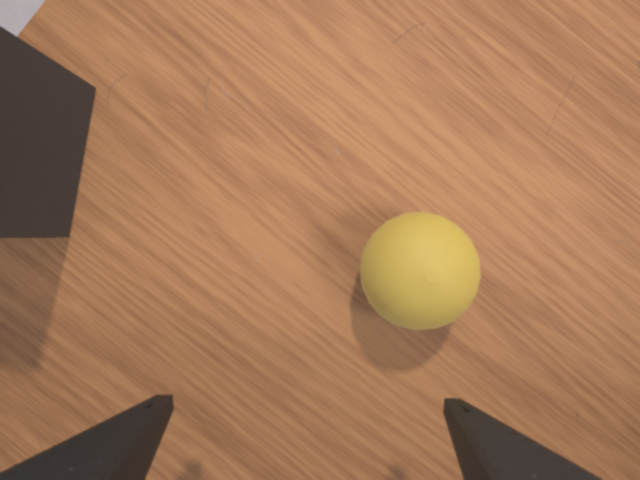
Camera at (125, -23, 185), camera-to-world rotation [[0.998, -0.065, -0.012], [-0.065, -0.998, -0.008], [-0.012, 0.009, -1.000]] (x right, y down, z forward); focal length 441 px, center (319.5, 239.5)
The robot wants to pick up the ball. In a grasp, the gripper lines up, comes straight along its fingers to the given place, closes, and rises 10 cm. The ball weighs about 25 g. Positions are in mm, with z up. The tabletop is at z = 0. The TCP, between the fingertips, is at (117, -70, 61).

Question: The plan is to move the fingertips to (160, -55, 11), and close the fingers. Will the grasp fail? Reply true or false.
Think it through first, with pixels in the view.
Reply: Open fingertips: (324, 310) and (517, 312)
Their height above the table: 11 mm
Way in: clear.
The fingers overlap it by 19 mm from their tips.
They meet a corner or a slope.
That's too steep for friction to hold.
Answer: true

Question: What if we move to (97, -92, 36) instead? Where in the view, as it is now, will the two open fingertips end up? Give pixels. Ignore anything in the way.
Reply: (146, 442) and (369, 445)

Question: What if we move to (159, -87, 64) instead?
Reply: (326, 459) and (603, 463)

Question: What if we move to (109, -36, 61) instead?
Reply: (137, 282) and (407, 285)

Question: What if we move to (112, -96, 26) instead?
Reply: (198, 437) and (408, 440)

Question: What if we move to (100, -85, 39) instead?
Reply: (149, 424) and (378, 427)
